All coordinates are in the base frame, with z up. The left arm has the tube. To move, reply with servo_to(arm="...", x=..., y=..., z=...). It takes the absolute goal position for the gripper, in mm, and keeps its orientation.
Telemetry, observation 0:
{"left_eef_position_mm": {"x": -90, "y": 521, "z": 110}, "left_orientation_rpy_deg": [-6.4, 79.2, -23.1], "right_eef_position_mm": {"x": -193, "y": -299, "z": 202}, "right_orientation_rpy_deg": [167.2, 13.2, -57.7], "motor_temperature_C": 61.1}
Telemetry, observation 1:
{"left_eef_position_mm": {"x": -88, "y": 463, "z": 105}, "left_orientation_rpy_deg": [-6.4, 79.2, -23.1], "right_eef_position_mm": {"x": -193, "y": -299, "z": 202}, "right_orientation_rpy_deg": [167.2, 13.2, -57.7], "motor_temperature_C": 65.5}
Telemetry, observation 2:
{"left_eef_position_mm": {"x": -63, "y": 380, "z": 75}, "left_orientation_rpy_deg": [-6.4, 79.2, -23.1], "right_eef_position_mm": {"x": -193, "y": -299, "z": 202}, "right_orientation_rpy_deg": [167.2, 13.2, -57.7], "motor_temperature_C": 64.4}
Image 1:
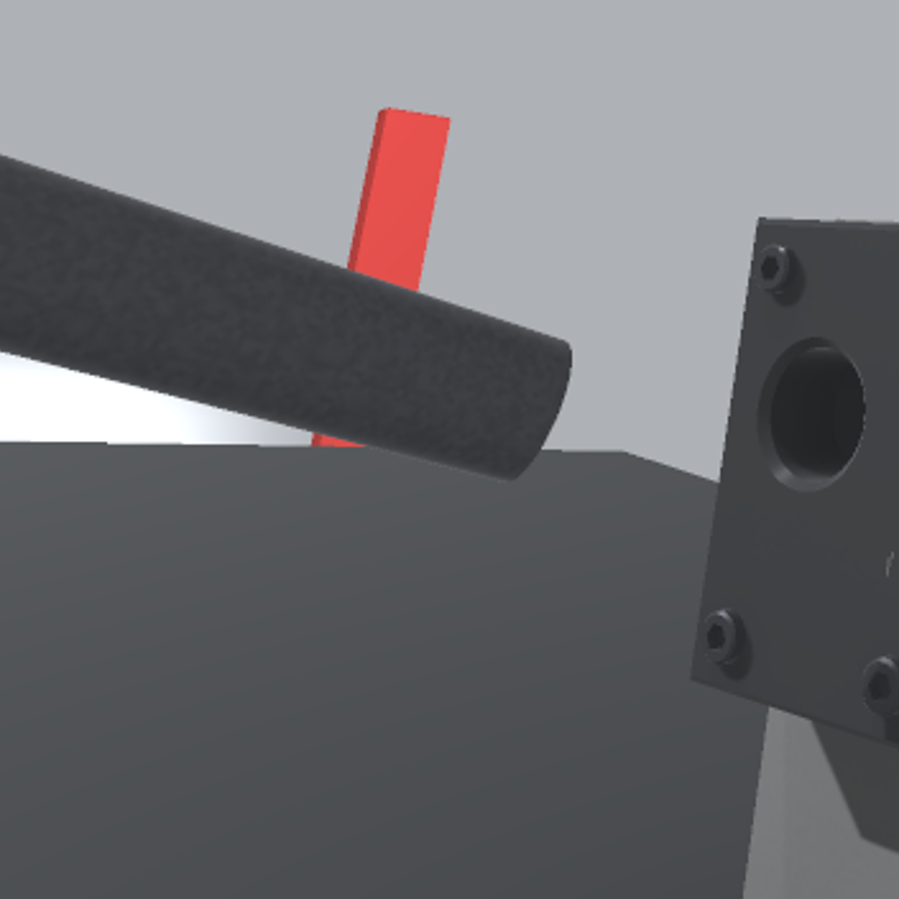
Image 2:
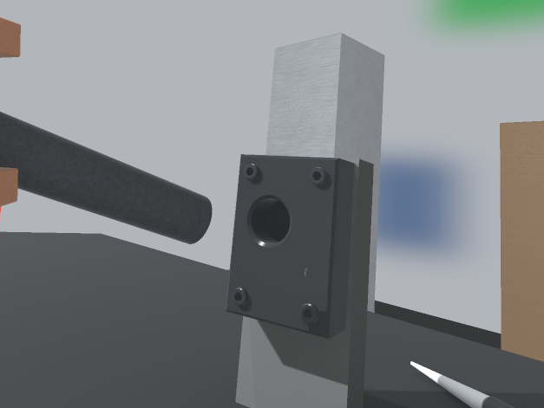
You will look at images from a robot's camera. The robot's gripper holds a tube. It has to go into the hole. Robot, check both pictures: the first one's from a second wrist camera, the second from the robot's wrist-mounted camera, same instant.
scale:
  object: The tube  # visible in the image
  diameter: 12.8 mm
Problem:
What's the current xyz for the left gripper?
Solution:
{"x": -63, "y": 380, "z": 75}
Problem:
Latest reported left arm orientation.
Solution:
[-6.4, 79.2, -23.1]
